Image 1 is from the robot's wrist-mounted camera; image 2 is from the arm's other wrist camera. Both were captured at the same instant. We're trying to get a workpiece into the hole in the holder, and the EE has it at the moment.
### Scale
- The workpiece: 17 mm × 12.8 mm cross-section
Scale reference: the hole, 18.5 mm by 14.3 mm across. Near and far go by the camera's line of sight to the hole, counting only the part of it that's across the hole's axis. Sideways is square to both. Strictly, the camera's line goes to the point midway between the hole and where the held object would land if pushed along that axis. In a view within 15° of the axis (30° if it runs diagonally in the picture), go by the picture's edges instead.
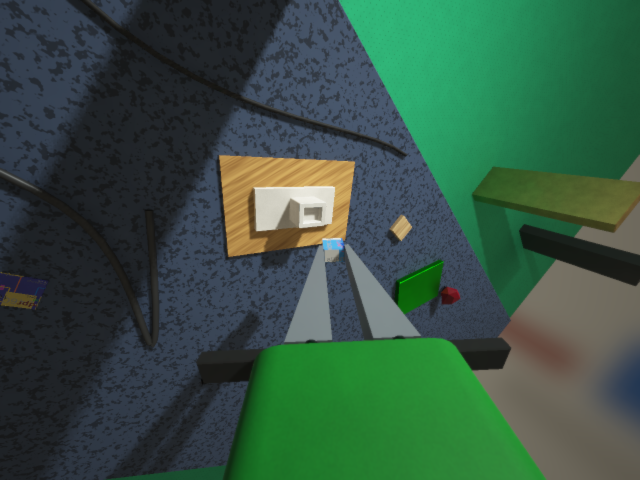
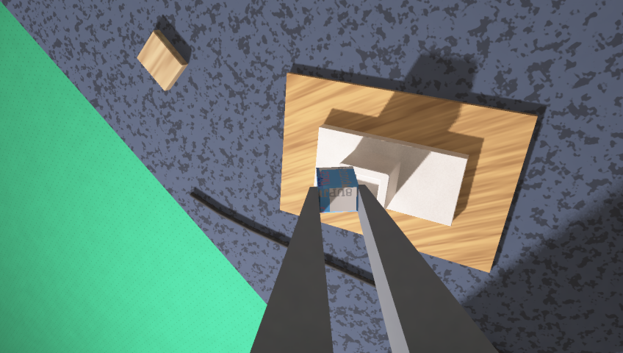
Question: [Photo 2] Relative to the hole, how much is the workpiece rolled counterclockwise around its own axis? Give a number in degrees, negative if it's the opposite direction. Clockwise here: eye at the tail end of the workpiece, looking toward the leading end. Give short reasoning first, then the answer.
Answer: Across its leading end, its midline runs from (318, 179) to (350, 178)
Matched to the hole, that would run from (318, 177) to (350, 179)
So it's rolled about 7° counterclockwise
=> 7
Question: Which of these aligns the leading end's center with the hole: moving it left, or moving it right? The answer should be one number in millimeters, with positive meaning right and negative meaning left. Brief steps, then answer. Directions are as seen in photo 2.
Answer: Leading end at (334, 178), hole at (361, 188)
Gap along the axis ≈ 32.6 mm
Pushed straight in, it lands at (357, 156)
Its miss has a component of 5.5 px left
Scale that way ≈ 1.8 px/mm
Offset = 5.5 / 1.8 = 3.1 mm
=> 3.1
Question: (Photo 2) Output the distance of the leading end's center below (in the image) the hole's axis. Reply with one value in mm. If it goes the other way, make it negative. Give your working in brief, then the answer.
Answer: Leading end at (334, 178), hole at (361, 188)
Gap along the axis ≈ 32.6 mm
Pushed straight in, it lands at (357, 156)
Its miss has a component of 31.0 px up in the image
Scale that way ≈ 1.72 px/mm
Offset = 31.0 / 1.72 = 18.0 mm
=> -18.0
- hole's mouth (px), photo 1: (312, 215)
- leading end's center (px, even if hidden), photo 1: (332, 244)
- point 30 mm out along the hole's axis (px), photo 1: (328, 225)
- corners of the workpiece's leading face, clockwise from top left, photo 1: (323, 239), (340, 238), (340, 249), (323, 250)
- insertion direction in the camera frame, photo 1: [-0.46, -0.37, 0.80]
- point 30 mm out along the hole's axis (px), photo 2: (341, 212)
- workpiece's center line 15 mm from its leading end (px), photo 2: (337, 193)
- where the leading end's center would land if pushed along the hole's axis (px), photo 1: (315, 231)
